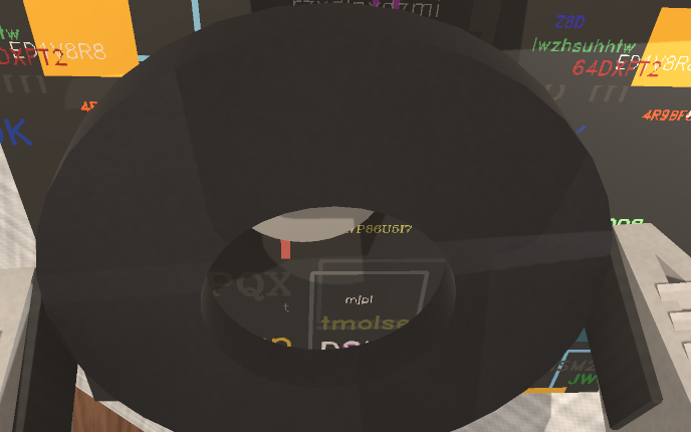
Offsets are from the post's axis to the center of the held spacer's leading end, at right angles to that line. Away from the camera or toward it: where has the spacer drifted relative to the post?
Away from it

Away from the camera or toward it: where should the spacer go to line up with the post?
Toward it

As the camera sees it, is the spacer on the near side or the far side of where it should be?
the far side

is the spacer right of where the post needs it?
yes
